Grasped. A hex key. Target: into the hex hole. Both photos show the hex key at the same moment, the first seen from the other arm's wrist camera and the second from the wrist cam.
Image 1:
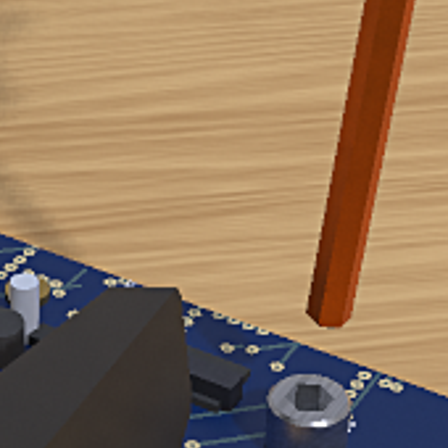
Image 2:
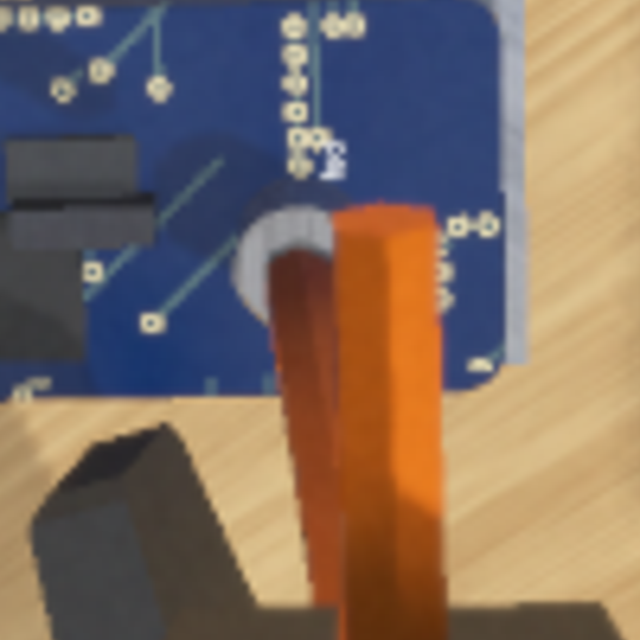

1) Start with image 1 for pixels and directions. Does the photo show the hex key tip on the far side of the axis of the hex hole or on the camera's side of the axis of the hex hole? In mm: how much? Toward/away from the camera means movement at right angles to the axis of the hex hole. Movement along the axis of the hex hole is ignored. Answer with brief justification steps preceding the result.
Image 1: leading end at (327, 317), hex hole at (309, 397)
Image 2: leading end at (297, 279), hex hole at (300, 272)
Let g be the gap along the axis, d the offset away from image 1's camera, and s the offset to the right in image 1
s ≈ 1.1 mm
In image 1 it looks 8.1 mm out along the axis: 0.79 g + 0.61 d = 8.1
In image 2 it looks 0.4 mm out along the axis: 0.35 g - 0.84 d - 0.42 s = 0.4
Solving: g = 8.4 mm, d = 2.5 mm
Final answer: far side, 2.5 mm
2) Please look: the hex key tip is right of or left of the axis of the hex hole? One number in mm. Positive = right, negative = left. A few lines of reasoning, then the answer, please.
Leading end at (327, 317), hex hole at (309, 397)
Gap along the axis ≈ 8.4 mm
Pushed straight in, it lands at (321, 383)
Its miss has a component of 10.4 px right
Scale that way ≈ 9.7 px/mm
Offset = 10.4 / 9.7 = 1.1 mm
Final answer: 1.1
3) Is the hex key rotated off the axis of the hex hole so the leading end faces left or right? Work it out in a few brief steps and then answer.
Leading end at (327, 317)
30 mm back along its center line: (379, 55)
If it were straight, that would be at (353, 55)
The difference has a component of 26.0 px right
At about 10.67 px/mm, that's 26.0 / 10.67 = 2.4 mm
Its tail end leans asin(2.4 / 30) = 5° that way, so its leading end points left
Final answer: left
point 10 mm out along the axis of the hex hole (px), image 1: (317, 317)
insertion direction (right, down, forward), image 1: [-0.07, 0.88, 0.47]
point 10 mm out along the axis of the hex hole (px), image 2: (298, 329)
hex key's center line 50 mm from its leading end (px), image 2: (352, 583)
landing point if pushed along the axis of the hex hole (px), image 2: (299, 233)
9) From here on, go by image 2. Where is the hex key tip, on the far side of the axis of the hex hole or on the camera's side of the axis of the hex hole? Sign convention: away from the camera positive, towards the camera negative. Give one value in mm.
-2.7
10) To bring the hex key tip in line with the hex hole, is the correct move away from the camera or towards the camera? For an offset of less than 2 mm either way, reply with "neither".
away
